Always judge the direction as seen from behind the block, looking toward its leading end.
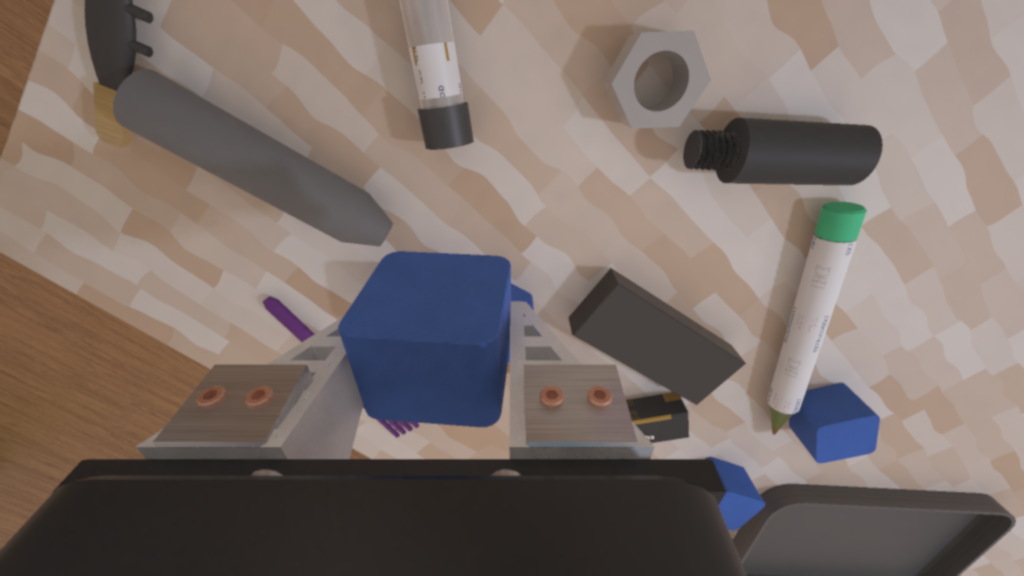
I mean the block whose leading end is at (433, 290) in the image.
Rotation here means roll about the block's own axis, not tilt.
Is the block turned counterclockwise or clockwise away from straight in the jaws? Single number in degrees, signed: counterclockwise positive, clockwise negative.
5
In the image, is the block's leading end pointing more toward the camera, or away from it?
toward
